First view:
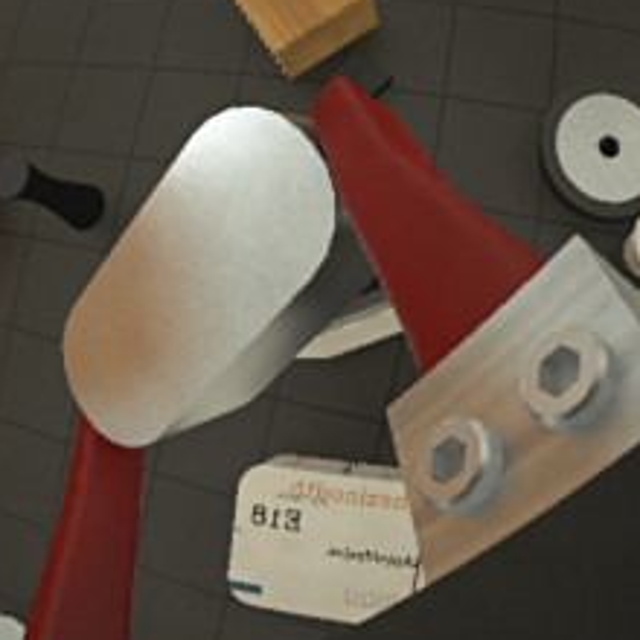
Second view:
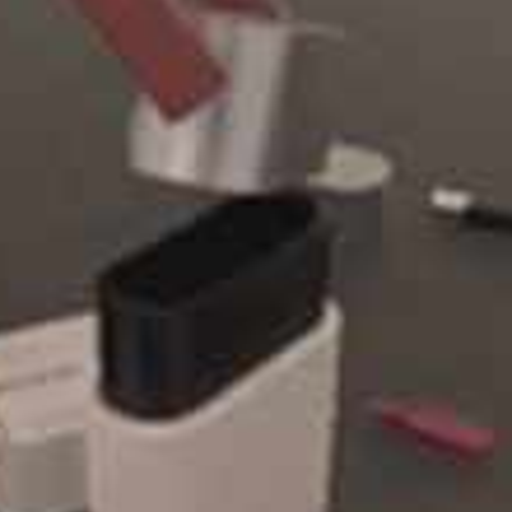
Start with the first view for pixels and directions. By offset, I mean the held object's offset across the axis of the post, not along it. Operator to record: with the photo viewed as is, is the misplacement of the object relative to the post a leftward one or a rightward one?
Leftward
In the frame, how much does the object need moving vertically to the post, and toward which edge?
5.7 mm, toward the top edge
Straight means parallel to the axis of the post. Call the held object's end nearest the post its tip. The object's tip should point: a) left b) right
a
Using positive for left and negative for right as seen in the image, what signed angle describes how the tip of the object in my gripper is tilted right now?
-18°
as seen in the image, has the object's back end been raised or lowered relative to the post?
it's been lowered.
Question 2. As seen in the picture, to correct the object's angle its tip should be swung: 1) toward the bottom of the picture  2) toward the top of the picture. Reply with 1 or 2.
1
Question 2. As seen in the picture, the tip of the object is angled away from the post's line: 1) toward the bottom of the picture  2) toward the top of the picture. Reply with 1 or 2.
2
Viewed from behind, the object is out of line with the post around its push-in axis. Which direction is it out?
Counterclockwise
